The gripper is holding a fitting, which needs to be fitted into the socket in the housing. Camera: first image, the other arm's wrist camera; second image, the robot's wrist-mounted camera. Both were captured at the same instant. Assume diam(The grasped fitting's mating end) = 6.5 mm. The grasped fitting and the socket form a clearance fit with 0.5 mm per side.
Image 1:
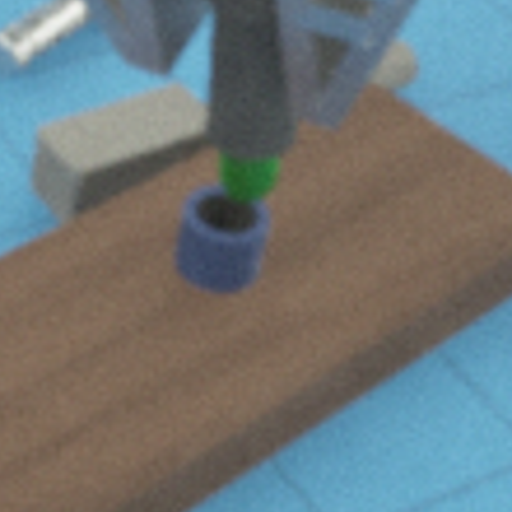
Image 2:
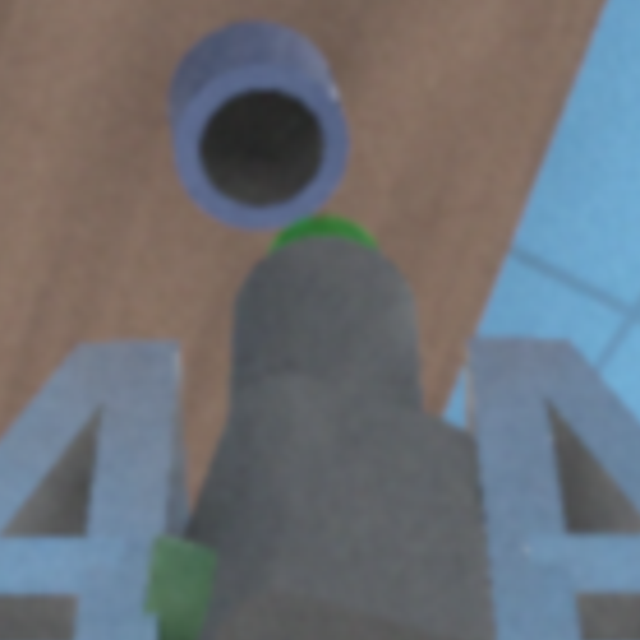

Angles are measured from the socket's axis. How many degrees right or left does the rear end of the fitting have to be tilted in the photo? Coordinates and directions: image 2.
6° right.
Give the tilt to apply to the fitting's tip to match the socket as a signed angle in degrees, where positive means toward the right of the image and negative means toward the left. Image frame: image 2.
-6°
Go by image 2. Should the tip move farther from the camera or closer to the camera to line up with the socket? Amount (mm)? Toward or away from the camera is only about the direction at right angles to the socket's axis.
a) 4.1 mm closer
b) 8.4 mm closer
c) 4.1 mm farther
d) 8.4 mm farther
a
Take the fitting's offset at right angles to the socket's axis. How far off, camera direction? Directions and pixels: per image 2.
4.1 mm too far from the camera.
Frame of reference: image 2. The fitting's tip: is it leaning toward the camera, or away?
toward
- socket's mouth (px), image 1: [227, 213]
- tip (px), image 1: [247, 188]
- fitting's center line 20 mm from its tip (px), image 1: [258, 39]
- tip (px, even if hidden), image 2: [323, 254]
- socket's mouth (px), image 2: [262, 148]
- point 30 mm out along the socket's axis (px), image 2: [314, 373]
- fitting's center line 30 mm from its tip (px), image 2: [327, 547]
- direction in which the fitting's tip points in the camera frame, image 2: [0.05, -0.47, 0.88]
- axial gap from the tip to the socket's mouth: 7.5 mm
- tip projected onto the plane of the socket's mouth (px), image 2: [310, 204]
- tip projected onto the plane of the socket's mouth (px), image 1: [235, 239]
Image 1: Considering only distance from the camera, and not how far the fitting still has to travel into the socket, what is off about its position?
It is too close to the camera
